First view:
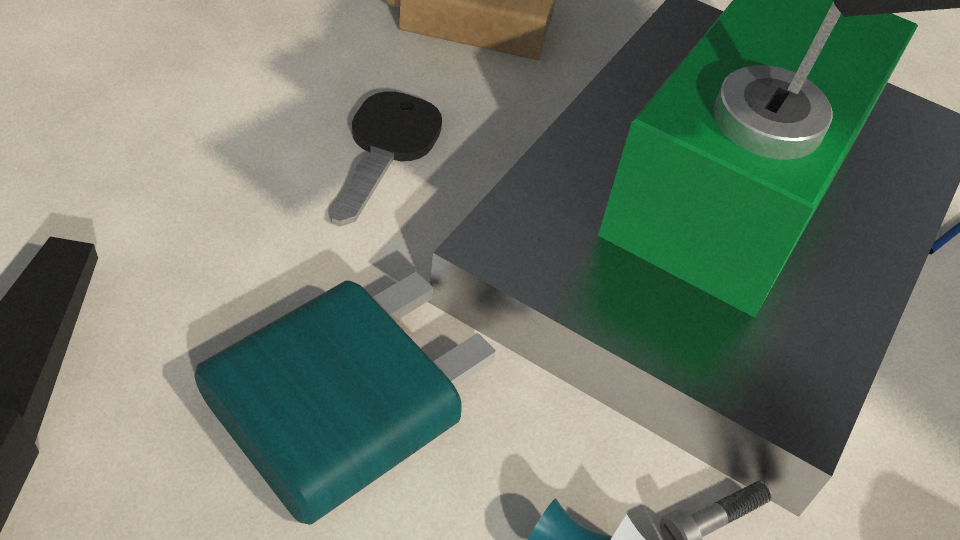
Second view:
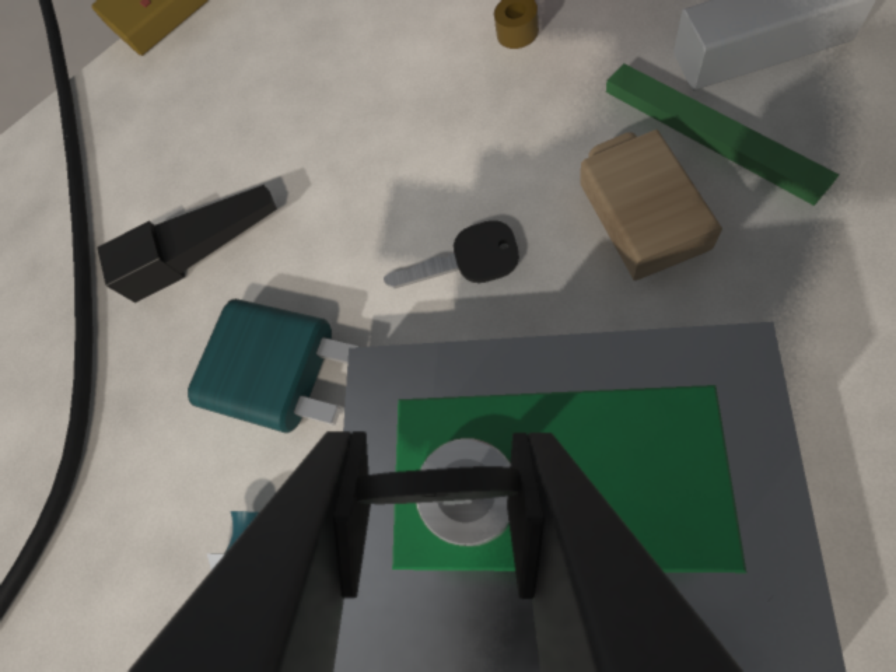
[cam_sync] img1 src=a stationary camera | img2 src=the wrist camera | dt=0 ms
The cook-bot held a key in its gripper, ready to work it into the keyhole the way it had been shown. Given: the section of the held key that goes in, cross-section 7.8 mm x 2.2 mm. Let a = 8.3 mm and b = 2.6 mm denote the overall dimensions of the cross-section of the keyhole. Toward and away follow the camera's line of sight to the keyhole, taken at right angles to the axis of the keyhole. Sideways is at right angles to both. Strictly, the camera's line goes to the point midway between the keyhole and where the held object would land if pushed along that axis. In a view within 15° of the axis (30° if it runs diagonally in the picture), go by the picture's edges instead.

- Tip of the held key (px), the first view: (793, 89)
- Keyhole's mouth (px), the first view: (777, 100)
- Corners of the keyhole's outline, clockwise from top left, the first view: (778, 87), (790, 92), (775, 113), (764, 108)
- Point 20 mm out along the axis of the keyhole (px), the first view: (812, 19)
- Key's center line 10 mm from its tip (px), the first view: (816, 47)
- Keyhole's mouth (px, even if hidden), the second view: (465, 490)
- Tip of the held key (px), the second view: (454, 499)
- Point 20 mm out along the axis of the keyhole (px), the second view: (448, 479)
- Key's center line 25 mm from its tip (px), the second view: (446, 492)
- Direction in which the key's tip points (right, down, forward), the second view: [0.07, 0.31, 0.95]
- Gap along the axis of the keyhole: 5 mm
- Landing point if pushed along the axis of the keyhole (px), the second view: (458, 501)
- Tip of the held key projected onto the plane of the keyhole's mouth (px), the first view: (784, 109)
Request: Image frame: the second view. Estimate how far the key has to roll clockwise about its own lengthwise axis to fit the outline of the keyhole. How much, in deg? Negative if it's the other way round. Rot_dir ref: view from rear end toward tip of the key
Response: +3
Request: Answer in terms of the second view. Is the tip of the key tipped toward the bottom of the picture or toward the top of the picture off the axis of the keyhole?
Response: Up
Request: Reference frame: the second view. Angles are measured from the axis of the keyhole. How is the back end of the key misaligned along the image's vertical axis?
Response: Tilted down
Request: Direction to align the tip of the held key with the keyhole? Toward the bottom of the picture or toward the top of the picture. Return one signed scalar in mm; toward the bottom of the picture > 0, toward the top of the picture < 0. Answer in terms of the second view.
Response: -2
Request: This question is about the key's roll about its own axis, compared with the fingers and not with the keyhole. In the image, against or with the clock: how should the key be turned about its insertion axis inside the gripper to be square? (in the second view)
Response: with the clock
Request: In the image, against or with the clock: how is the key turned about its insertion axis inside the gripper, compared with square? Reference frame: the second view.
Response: against the clock
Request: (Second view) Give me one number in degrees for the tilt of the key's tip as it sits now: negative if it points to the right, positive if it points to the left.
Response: +7°
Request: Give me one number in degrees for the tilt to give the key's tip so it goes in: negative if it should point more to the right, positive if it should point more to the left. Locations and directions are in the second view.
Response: -7°
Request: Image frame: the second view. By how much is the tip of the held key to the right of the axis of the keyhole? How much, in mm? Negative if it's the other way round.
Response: -2
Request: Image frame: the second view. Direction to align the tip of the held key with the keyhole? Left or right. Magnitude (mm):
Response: 2 mm right
